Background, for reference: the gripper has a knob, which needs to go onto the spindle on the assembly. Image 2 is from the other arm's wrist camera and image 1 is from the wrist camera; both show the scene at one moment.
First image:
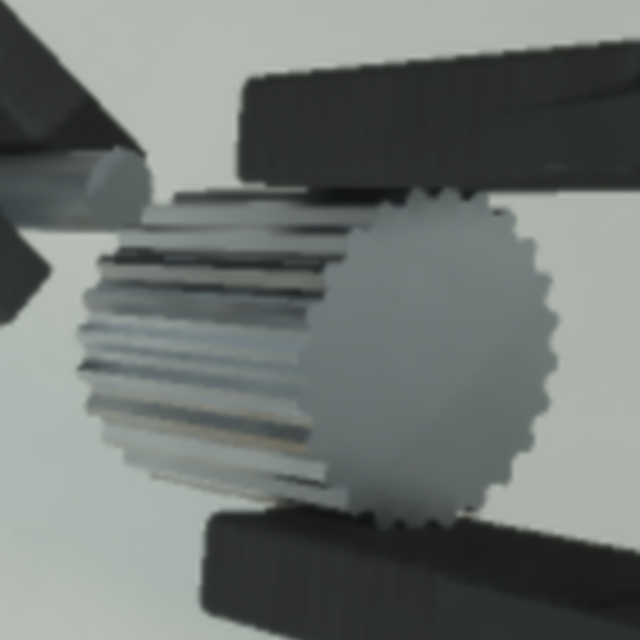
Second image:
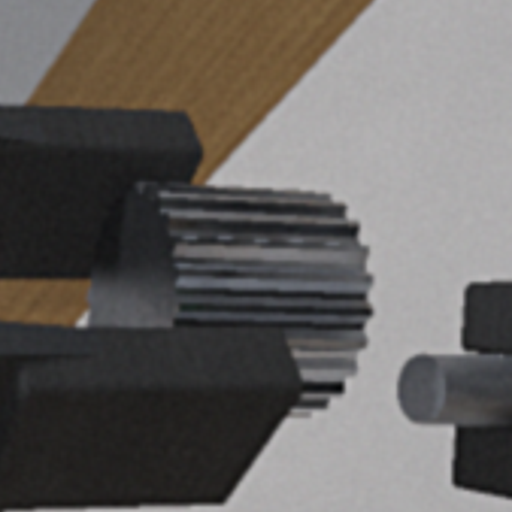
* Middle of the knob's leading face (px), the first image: (195, 337)
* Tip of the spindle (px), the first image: (120, 191)
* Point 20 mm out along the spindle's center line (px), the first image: (333, 188)
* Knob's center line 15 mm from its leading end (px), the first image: (368, 354)
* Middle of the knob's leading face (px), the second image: (302, 305)
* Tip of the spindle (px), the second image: (420, 389)
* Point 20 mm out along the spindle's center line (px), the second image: (235, 386)
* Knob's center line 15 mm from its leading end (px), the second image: (170, 301)
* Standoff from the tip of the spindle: 8.1 mm
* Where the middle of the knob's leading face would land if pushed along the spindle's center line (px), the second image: (370, 307)
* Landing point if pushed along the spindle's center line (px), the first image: (118, 329)

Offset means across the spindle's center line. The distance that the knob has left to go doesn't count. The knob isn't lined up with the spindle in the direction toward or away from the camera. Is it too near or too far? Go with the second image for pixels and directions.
Too far

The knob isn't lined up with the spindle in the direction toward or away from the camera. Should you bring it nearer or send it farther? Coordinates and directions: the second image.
Nearer

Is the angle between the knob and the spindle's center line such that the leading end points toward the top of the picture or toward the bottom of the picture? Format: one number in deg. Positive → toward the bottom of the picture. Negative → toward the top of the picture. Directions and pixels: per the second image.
0

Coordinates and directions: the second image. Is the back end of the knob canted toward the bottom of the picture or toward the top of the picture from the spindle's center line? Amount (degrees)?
0°
